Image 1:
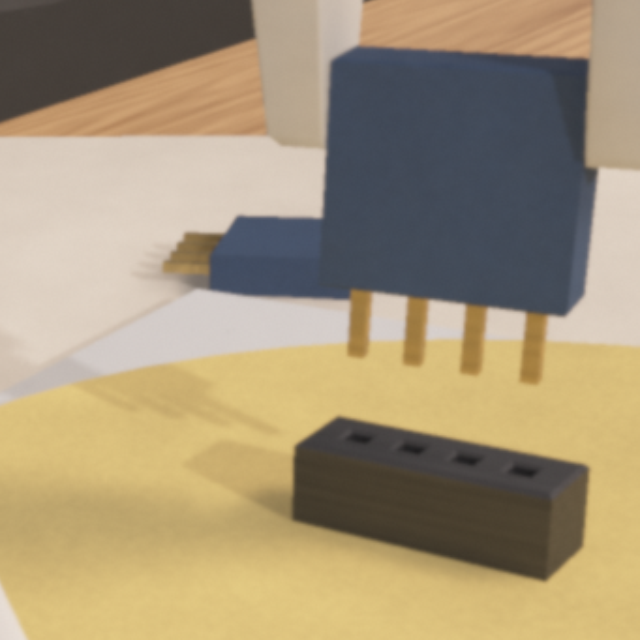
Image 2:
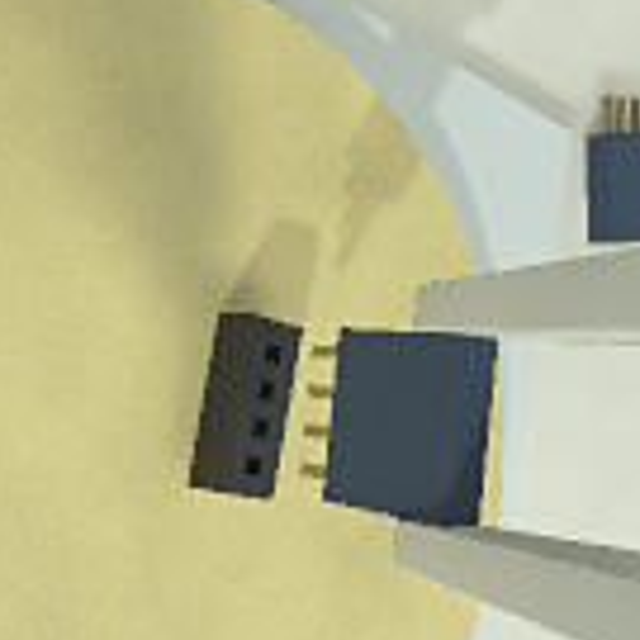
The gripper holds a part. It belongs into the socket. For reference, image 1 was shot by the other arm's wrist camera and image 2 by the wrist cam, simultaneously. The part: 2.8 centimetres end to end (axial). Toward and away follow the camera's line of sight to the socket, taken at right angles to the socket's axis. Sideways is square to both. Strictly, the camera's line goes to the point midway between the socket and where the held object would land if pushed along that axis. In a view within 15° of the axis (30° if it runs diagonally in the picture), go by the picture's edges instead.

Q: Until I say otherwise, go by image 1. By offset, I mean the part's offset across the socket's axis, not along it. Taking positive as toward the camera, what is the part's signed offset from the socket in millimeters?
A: -1.3 mm
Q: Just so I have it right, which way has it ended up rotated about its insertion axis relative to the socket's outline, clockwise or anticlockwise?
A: Anticlockwise
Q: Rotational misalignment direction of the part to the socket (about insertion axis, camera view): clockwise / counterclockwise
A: counterclockwise
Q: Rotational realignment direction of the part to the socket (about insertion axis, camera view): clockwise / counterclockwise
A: clockwise
